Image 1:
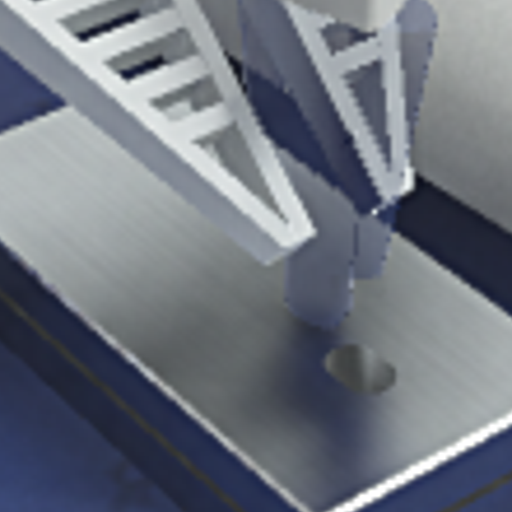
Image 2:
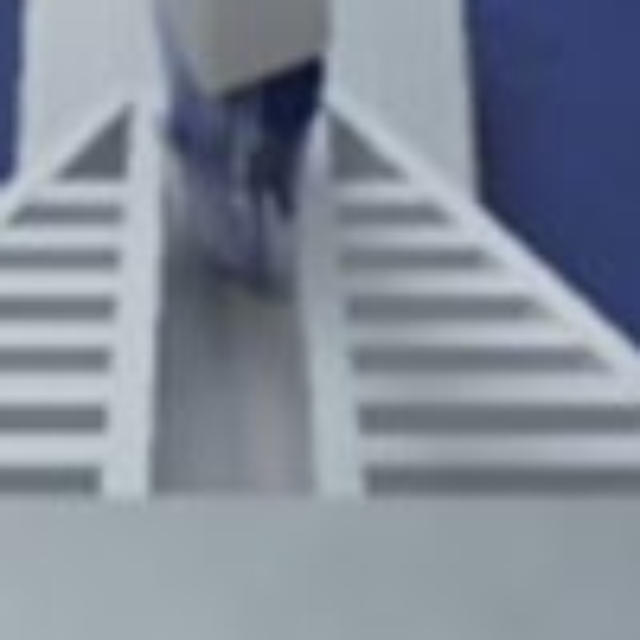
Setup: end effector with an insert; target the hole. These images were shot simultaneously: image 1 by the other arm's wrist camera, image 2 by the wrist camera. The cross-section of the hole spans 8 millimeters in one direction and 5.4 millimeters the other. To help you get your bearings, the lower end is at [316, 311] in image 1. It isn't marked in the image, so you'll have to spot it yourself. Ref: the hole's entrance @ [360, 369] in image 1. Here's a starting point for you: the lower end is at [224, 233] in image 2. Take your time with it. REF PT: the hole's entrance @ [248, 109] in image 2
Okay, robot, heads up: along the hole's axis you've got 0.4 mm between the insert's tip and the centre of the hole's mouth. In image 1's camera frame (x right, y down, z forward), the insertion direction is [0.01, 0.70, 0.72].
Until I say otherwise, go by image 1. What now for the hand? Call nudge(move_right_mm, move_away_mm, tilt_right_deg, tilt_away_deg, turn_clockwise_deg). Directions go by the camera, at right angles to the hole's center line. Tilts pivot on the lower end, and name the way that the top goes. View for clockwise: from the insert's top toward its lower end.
nudge(4.3, -8.5, -3, 5, 23)
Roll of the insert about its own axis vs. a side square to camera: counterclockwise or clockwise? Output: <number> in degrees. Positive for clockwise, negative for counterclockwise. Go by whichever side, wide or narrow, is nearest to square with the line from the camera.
27
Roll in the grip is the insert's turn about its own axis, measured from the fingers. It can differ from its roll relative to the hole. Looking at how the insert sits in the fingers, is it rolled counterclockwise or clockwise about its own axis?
Counterclockwise
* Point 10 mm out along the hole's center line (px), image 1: [360, 286]
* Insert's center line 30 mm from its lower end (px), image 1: [331, 60]
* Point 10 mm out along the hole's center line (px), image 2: [250, 61]
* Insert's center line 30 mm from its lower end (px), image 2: [227, 42]
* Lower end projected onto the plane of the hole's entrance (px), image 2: [224, 235]
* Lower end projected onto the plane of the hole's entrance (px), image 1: [316, 315]
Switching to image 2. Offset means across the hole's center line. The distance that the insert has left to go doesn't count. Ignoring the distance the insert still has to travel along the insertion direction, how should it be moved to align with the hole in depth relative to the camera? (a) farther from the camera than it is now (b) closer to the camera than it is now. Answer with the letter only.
a
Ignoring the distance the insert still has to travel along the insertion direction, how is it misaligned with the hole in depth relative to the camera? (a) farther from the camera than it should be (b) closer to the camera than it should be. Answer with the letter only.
b
